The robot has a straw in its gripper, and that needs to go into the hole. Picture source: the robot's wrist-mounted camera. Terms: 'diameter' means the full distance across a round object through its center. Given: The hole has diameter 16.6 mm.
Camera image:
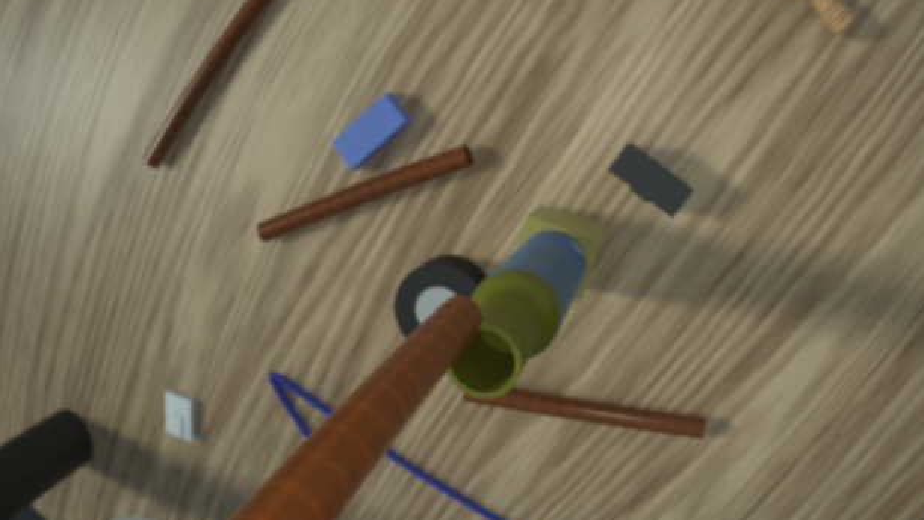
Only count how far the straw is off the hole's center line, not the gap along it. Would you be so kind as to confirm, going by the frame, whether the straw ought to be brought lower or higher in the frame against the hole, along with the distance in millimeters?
Lower, 11.2 mm

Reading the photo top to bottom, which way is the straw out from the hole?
Toward the top

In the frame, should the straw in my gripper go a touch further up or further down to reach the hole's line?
down

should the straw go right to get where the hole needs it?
yes

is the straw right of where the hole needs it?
no
